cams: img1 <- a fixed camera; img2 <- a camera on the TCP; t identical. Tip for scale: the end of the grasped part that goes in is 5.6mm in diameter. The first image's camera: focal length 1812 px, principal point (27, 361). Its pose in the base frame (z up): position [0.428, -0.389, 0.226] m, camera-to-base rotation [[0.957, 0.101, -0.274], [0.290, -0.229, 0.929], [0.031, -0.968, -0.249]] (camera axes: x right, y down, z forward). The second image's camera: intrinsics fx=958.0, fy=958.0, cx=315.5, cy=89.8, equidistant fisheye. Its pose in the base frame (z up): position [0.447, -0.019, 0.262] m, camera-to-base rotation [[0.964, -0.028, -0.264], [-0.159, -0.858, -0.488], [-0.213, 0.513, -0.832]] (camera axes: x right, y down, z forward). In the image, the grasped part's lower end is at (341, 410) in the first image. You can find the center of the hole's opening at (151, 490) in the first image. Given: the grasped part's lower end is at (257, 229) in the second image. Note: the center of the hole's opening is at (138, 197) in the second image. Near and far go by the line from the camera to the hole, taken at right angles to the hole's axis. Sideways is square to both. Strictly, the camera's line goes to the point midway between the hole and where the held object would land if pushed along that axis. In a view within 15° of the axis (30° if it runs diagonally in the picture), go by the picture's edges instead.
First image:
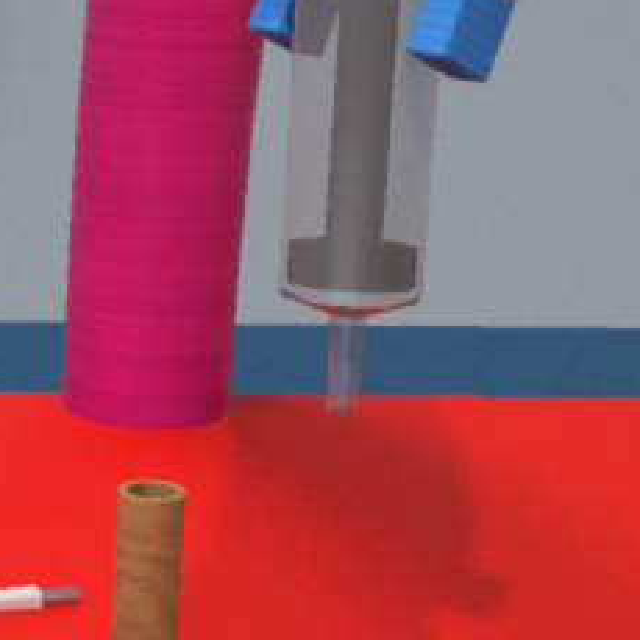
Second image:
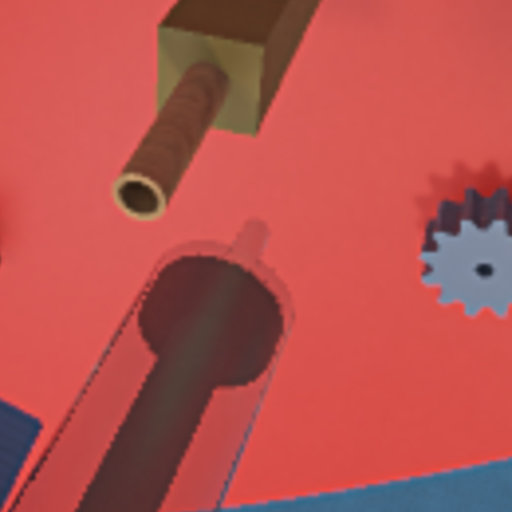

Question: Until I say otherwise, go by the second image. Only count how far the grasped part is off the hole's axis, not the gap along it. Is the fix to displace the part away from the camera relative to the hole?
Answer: Yes

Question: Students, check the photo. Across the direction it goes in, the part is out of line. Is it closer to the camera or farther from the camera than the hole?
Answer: Closer

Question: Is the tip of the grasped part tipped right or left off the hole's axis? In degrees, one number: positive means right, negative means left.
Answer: 3

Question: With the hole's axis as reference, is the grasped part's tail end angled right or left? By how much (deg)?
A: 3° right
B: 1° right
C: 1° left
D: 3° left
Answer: D

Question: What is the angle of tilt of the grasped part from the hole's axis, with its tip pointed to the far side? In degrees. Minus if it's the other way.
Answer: 2
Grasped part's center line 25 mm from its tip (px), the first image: (352, 252)
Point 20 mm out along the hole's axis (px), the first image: (157, 370)
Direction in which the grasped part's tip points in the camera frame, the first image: [-0.04, 0.98, 0.19]
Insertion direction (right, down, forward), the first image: [-0.03, 0.97, 0.25]
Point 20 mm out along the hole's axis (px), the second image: (97, 267)
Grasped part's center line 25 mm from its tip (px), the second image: (206, 331)
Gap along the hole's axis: 15 mm
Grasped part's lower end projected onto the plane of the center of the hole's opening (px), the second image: (280, 174)
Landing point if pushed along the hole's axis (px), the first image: (334, 502)
